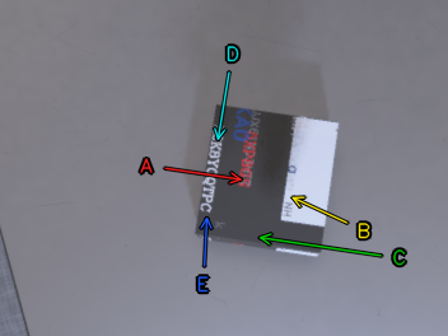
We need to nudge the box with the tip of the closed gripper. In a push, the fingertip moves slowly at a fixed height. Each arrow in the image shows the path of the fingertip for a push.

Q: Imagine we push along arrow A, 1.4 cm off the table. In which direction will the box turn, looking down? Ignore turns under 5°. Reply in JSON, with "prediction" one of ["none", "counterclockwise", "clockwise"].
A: {"prediction": "none"}
